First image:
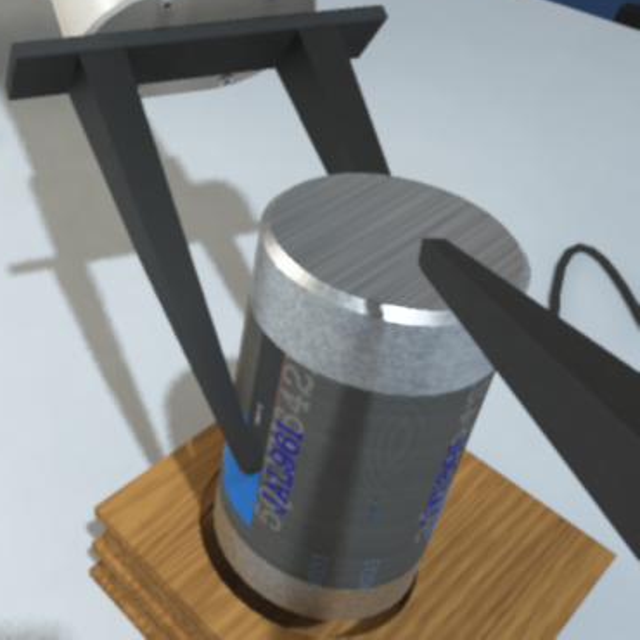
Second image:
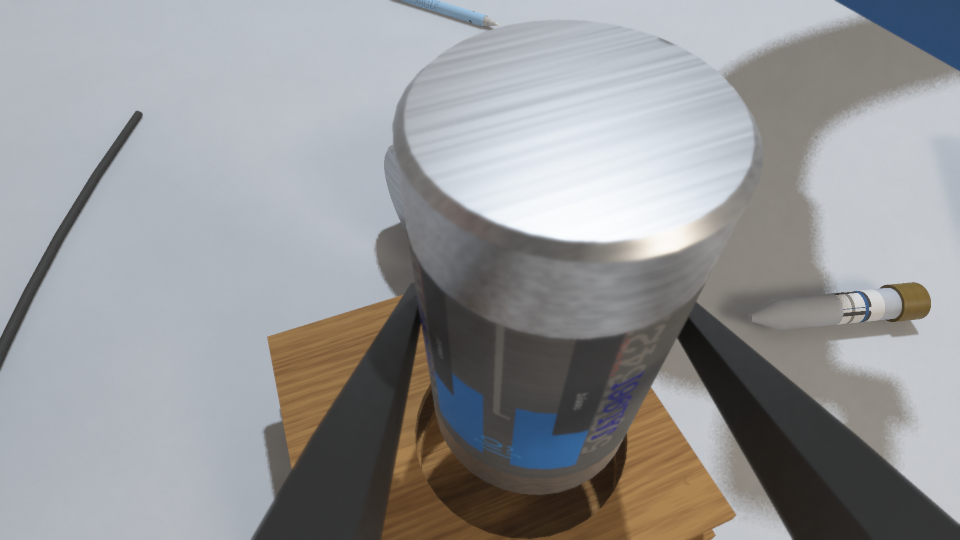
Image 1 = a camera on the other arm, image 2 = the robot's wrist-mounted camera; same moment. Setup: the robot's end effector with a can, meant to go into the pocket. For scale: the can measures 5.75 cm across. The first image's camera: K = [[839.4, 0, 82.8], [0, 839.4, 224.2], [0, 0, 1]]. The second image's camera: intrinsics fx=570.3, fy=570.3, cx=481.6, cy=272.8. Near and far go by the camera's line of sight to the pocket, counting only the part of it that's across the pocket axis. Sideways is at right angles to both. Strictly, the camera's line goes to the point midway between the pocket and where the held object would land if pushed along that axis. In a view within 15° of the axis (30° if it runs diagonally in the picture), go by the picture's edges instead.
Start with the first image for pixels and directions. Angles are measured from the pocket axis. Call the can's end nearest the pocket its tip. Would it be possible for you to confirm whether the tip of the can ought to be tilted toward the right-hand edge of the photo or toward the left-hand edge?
It ought to be tilted toward the left-hand edge.

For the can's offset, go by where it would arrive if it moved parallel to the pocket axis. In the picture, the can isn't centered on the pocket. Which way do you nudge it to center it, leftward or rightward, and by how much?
Leftward, 1.6 mm

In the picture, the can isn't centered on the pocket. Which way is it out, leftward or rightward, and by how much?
Rightward, 1.6 mm

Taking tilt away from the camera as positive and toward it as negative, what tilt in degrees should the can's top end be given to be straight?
-2°

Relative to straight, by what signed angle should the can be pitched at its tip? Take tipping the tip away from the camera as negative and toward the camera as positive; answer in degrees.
-2°

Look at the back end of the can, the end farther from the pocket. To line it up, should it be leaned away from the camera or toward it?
Toward it

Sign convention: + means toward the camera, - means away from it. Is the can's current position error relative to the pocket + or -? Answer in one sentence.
The error is +.
